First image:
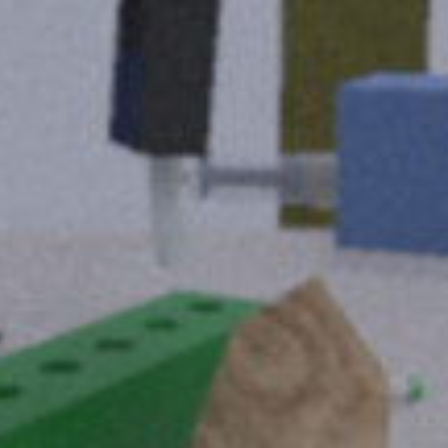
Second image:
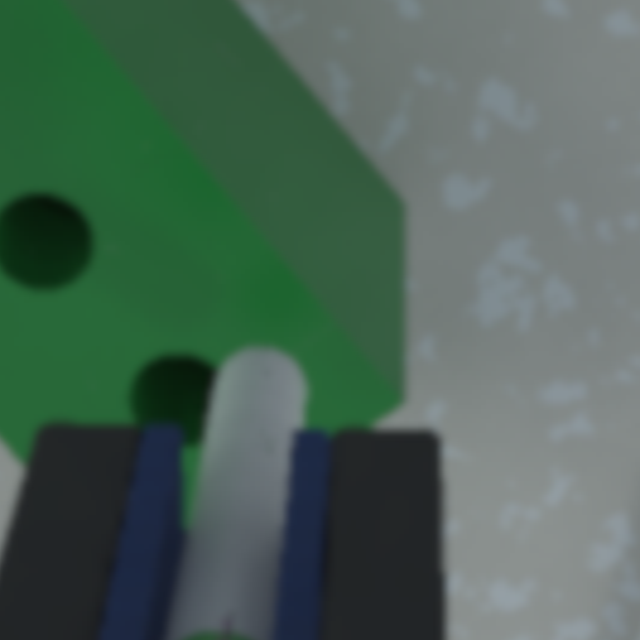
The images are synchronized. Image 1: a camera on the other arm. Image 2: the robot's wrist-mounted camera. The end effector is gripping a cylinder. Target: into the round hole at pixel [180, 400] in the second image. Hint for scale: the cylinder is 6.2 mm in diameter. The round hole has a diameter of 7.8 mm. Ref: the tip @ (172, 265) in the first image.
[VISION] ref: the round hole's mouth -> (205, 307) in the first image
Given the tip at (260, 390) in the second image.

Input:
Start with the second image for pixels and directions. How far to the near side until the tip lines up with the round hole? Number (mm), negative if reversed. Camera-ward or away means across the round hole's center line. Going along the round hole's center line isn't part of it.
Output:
-6
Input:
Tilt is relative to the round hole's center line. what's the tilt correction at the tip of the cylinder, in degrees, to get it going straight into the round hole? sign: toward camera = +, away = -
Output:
+5°
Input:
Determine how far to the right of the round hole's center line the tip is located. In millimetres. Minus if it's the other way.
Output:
6
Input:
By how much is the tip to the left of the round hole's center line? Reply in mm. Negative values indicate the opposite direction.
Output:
-6
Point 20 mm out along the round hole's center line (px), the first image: (204, 211)
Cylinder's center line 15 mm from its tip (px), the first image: (165, 194)
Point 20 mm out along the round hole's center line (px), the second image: (148, 542)
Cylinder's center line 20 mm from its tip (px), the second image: (243, 514)
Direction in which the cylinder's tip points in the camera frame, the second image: [0.05, -0.17, 0.98]
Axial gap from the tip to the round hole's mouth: 8 mm
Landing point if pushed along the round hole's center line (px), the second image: (267, 342)
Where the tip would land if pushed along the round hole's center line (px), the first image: (172, 301)
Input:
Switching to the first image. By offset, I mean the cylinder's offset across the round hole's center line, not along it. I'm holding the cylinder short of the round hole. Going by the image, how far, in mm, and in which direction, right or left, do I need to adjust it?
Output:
7 mm, right
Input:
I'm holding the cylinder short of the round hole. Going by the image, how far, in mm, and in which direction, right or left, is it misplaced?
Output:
7 mm, left
